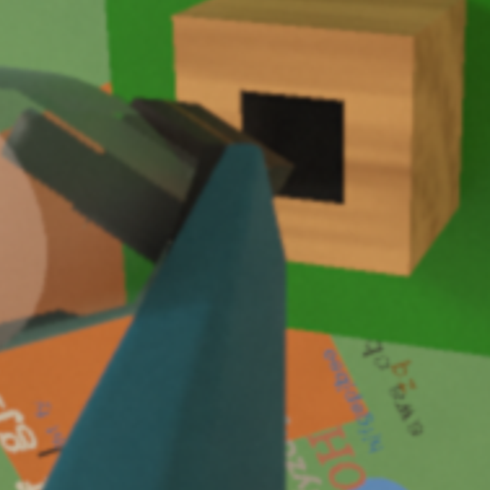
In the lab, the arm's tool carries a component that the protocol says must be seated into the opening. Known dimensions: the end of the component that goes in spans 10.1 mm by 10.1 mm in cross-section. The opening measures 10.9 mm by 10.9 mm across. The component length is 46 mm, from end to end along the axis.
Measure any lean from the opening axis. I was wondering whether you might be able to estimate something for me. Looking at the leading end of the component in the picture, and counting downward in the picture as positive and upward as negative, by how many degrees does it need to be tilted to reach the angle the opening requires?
-17°

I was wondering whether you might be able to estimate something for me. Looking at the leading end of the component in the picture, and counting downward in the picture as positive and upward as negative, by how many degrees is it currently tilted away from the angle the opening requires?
+17°

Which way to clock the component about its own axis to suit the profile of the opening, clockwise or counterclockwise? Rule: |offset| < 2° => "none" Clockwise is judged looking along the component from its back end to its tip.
counterclockwise

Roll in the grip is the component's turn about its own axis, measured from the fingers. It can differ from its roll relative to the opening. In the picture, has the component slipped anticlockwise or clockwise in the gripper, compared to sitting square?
clockwise

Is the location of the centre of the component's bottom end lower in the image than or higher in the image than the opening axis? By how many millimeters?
higher, 2 mm

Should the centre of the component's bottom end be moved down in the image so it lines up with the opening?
yes

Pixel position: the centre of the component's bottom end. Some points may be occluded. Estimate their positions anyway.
[218, 184]

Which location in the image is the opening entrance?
[292, 147]

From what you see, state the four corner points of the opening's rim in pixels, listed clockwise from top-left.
[239, 89], [344, 99], [344, 205], [242, 193]

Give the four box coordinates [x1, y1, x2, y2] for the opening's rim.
[239, 89, 344, 205]

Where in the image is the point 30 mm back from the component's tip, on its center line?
[40, 196]

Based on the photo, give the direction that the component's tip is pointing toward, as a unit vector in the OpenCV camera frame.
[0.20, -0.08, 0.98]

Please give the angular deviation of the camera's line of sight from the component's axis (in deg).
22°

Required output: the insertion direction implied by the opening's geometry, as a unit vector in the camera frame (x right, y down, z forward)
[0.24, -0.36, 0.90]

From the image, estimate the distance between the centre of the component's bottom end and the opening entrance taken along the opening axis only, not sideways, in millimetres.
18 mm

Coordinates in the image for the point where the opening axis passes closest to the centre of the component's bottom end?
[218, 209]

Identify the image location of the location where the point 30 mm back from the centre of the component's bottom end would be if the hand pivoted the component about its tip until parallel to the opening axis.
[34, 328]

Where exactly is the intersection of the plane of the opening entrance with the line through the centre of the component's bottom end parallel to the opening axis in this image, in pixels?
[293, 125]
